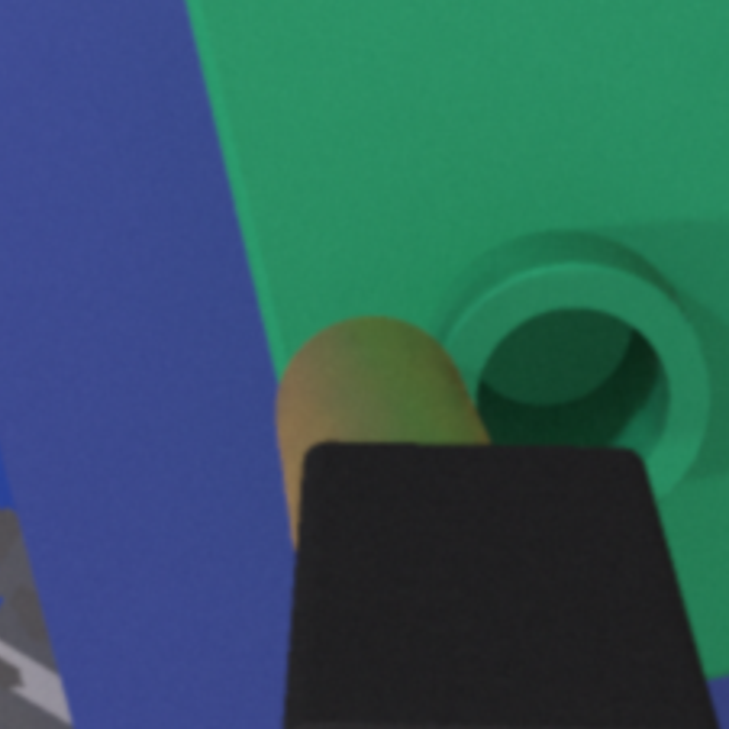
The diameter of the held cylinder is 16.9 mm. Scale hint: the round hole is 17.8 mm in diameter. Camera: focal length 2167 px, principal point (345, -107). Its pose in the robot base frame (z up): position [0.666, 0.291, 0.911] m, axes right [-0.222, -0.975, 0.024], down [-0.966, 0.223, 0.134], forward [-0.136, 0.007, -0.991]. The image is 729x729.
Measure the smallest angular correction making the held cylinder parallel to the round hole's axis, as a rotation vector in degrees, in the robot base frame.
[-4, -3, 0]

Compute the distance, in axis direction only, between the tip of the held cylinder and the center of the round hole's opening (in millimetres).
4.0 mm

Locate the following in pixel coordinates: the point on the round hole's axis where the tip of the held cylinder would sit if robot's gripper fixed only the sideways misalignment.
(579, 418)

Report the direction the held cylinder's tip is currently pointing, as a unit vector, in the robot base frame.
[-0.05, 0.07, -1.00]

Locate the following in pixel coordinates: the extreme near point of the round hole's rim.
(553, 309)

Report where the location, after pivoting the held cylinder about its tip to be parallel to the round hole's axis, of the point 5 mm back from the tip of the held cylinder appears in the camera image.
(370, 423)

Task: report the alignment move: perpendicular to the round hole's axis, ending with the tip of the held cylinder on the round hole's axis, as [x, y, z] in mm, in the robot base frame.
[-5.7, -18.0, 0.0]

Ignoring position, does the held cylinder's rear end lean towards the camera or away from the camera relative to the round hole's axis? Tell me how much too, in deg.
towards, 3°

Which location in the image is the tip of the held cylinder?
(369, 402)

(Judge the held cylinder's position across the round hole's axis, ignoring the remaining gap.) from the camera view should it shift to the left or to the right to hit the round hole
to the right

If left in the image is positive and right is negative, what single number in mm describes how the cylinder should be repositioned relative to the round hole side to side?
-18.0 mm

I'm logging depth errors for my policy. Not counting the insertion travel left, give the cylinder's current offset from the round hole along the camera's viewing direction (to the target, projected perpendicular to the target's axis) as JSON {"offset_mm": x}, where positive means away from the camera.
{"offset_mm": -5.6}

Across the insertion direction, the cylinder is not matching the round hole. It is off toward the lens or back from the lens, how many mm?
Toward the lens, 5.6 mm.

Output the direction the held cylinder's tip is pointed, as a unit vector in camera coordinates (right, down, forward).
[-0.08, -0.07, 0.99]

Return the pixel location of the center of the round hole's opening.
(573, 401)

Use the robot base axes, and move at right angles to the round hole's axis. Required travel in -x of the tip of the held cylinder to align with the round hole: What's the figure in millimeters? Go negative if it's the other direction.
5.7

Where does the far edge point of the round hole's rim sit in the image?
(592, 492)

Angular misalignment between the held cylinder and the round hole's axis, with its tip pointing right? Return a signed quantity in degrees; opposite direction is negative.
-4

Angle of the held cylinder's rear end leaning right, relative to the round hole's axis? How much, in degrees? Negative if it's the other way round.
4

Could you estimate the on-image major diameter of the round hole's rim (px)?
195 px

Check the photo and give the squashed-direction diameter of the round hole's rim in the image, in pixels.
185 px
